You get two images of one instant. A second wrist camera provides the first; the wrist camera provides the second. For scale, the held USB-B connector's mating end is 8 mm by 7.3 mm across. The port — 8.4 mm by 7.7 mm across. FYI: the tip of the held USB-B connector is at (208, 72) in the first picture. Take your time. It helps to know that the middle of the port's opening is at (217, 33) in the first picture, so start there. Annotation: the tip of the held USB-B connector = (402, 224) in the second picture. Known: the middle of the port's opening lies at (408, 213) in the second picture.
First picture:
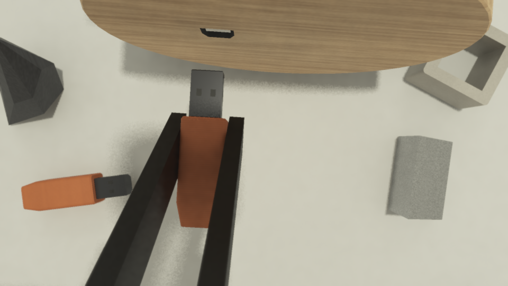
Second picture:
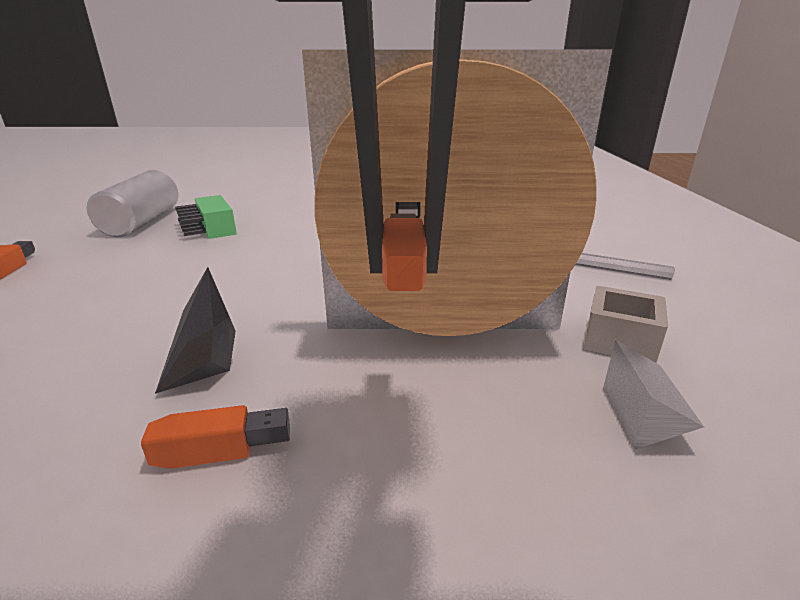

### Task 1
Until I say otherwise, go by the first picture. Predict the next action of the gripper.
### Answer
Move the held USB-B connector 2 mm to the right and 1 mm toward the viewer. Then guide it straight in.
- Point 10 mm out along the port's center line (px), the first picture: (215, 72)
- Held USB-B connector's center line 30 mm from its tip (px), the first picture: (202, 187)
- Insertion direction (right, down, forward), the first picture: [0.07, -1.00, -0.01]
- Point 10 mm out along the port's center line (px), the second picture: (408, 222)
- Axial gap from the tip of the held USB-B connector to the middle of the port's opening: 10 mm
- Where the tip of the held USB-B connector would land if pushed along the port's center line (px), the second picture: (403, 215)
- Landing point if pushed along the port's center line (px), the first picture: (211, 33)

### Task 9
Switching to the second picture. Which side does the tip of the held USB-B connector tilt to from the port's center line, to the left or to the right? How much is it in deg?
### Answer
Left, 1 deg
